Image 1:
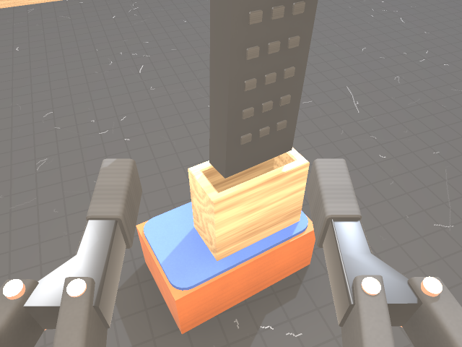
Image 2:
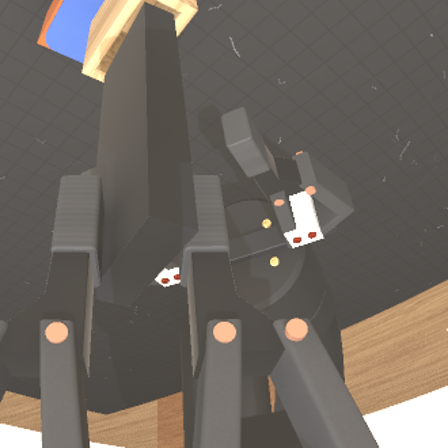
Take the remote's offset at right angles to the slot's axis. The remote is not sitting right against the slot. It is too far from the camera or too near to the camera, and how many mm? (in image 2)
Too near to the camera, by 1.4 mm.
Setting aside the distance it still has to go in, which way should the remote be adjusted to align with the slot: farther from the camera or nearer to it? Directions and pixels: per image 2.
Farther
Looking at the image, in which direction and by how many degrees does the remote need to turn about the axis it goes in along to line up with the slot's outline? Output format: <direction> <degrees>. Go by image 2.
clockwise 4
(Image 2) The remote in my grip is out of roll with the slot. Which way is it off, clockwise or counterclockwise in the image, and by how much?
Counterclockwise, by 4°.
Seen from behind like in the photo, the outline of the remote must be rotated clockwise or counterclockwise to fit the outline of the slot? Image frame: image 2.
clockwise
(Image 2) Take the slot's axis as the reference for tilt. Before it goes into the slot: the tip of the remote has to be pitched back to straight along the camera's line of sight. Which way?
Toward the lens
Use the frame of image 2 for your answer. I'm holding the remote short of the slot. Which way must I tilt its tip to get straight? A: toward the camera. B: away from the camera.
A
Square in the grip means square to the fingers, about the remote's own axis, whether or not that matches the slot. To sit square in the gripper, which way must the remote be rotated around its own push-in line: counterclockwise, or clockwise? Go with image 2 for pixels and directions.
It must be rotated counterclockwise, by 26 degrees.
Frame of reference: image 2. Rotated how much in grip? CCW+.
-26°
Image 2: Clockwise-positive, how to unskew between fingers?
-26°
